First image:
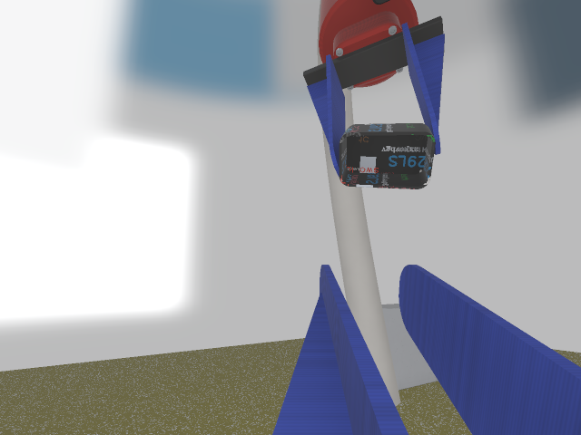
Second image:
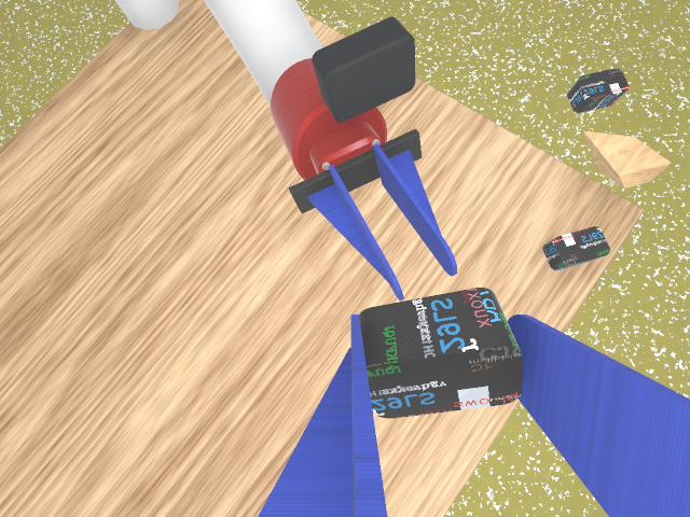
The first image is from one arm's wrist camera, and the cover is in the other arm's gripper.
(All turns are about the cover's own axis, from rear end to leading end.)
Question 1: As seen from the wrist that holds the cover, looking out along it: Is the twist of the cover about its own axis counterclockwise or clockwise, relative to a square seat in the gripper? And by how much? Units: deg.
Counterclockwise, 16°

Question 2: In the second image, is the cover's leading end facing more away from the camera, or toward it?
Away

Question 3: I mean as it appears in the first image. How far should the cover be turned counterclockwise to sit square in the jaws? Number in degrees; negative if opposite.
16
